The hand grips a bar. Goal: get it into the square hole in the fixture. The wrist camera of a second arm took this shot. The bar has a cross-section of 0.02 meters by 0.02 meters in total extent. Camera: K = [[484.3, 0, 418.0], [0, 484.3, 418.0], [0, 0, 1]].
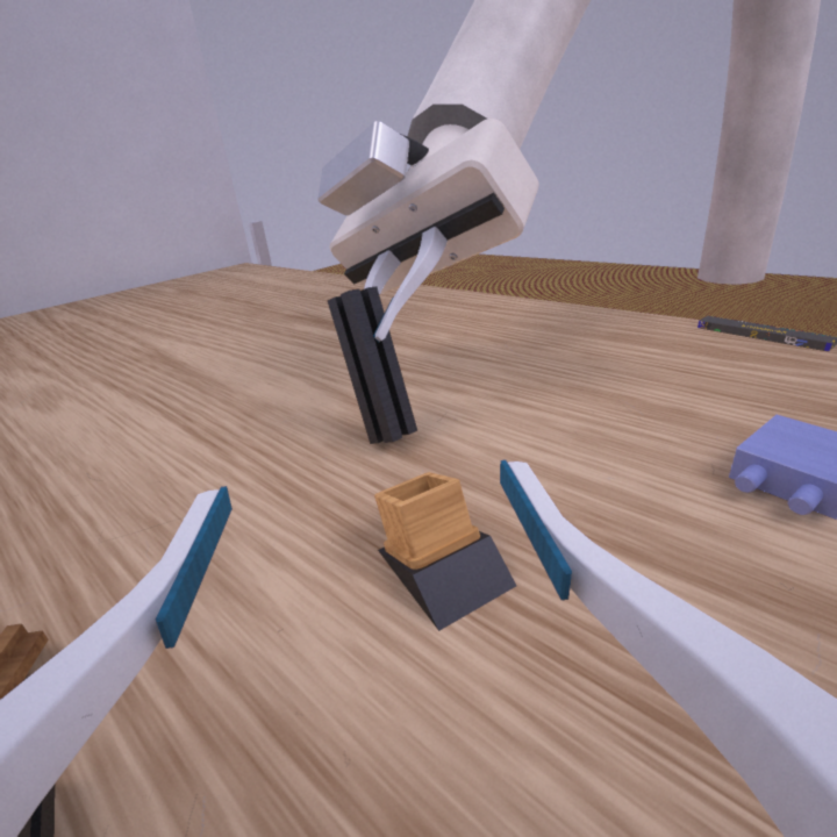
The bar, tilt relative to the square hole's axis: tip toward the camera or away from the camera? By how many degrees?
0°
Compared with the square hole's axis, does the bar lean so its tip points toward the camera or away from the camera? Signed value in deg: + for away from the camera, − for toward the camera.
0
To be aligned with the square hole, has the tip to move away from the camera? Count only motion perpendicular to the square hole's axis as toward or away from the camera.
no
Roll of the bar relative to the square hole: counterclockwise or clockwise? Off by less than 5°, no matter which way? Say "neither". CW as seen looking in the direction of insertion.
counterclockwise
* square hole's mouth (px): (415, 487)
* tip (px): (393, 437)
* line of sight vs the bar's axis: 80°
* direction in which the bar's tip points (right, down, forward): [0.27, 0.95, 0.14]
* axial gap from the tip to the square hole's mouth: 7 mm
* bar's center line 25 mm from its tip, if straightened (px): (381, 395)
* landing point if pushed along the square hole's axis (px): (397, 449)
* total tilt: 0°
